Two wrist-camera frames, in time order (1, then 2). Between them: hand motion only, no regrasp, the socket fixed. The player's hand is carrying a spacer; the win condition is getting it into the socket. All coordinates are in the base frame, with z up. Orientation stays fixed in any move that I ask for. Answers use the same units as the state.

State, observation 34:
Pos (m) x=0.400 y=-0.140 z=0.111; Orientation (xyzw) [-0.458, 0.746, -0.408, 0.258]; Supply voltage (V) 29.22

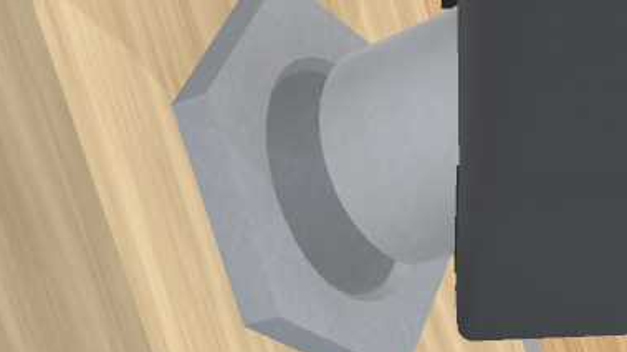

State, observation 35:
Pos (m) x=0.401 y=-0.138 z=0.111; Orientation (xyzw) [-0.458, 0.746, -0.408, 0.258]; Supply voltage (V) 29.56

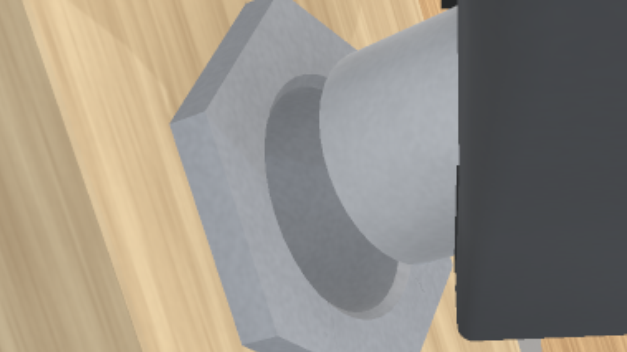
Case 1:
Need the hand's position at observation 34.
x=0.400 y=-0.140 z=0.111
